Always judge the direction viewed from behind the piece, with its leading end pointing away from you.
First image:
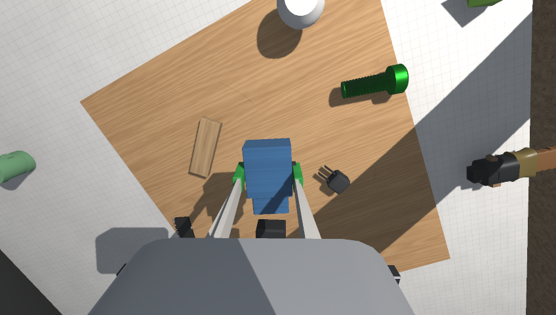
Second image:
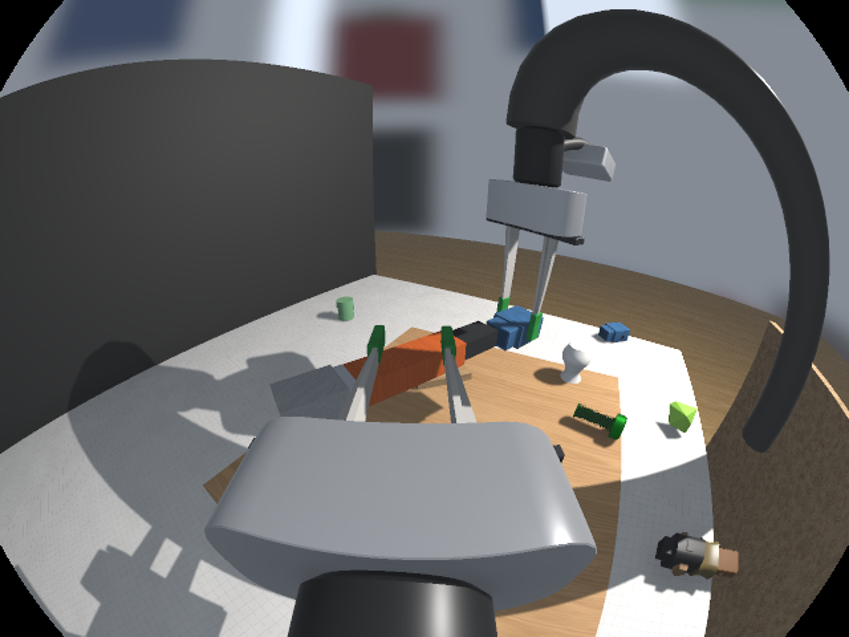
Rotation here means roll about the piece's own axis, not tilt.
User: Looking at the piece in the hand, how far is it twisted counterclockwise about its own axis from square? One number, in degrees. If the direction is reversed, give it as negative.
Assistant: 0
